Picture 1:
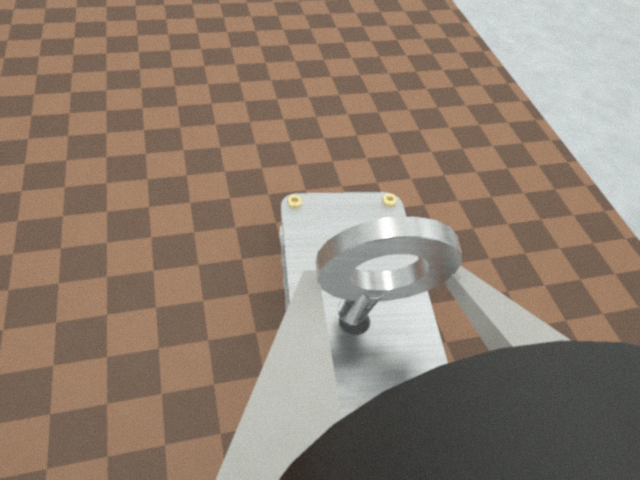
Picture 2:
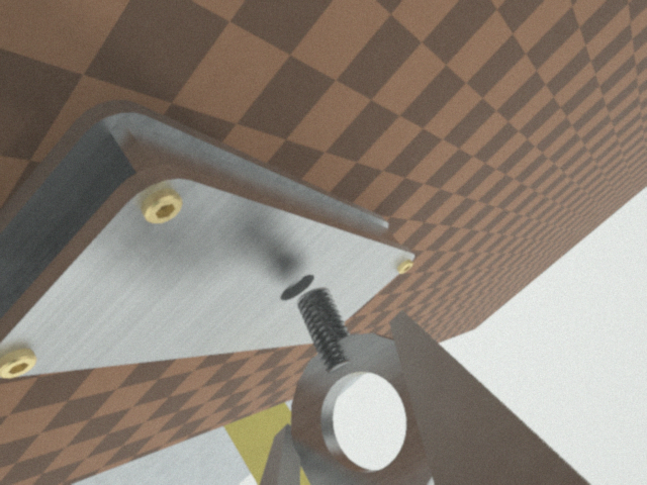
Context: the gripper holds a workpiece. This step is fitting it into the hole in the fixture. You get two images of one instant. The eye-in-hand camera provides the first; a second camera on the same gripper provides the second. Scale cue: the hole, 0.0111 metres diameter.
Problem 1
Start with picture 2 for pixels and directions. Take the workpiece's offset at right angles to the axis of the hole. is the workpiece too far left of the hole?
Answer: no
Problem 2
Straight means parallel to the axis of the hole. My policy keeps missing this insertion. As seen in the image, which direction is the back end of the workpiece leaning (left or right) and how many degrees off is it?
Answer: Left, 11 degrees
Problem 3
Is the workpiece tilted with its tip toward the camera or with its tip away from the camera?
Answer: It's tilted 6° with its tip away from the camera.
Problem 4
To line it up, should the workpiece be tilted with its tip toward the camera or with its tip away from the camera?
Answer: Tilt it 6° with its tip toward the camera.
